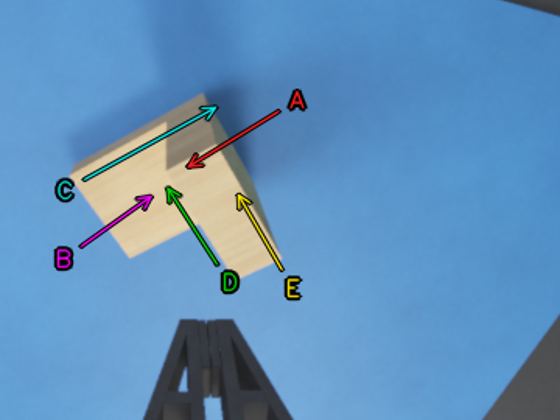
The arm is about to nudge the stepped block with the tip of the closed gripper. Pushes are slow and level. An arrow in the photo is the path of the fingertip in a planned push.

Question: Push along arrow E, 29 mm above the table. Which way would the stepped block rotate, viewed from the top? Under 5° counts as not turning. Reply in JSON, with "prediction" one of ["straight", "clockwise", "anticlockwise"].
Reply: {"prediction": "anticlockwise"}
